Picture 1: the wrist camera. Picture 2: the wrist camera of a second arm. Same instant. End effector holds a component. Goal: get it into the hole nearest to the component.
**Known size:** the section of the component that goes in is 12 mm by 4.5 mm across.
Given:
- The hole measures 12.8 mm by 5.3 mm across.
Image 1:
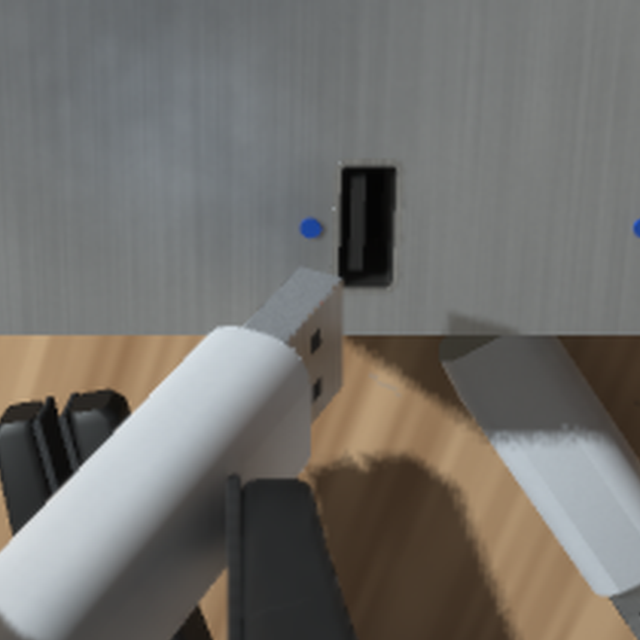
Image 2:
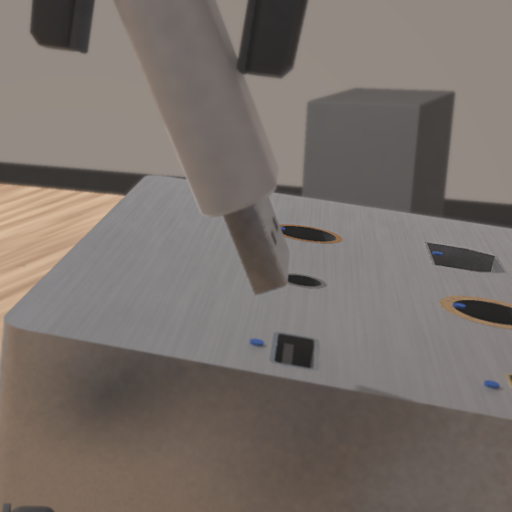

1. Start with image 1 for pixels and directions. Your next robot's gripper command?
Swing the component's back end 30° right and 3° to the near side, pivoting on its leading end. Shift the component 6 mm right and 4 mm to the near side. Then push it straight in.
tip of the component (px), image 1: (321, 326)
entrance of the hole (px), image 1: (367, 227)
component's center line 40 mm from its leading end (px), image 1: (79, 606)
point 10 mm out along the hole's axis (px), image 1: (375, 270)
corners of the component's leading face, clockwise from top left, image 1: (298, 264), (344, 276), (344, 386), (300, 374)
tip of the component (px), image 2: (272, 273)
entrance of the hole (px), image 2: (295, 350)
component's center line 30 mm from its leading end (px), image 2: (190, 63)
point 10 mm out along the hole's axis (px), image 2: (308, 283)
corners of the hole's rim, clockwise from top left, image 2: (278, 333), (314, 339), (313, 369), (273, 362)
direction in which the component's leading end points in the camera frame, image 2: [0.40, 0.86, 0.32]
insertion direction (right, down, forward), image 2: [-0.11, 0.94, 0.33]
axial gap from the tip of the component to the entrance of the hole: 12 mm
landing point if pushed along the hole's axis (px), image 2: (258, 355)
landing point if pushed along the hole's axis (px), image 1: (315, 272)
